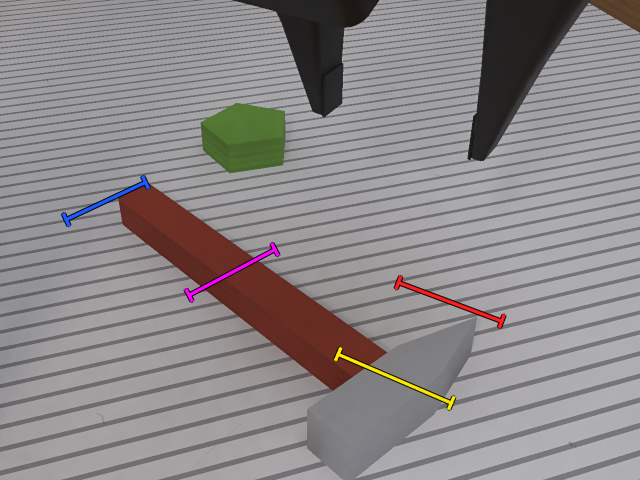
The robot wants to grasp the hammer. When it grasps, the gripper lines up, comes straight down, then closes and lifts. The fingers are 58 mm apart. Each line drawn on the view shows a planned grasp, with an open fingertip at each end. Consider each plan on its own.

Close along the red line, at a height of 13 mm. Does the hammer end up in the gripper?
No

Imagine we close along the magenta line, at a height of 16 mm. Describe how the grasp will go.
It swings in the fingers, since they grip too far from its center of mass.

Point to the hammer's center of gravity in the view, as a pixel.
[370, 381]
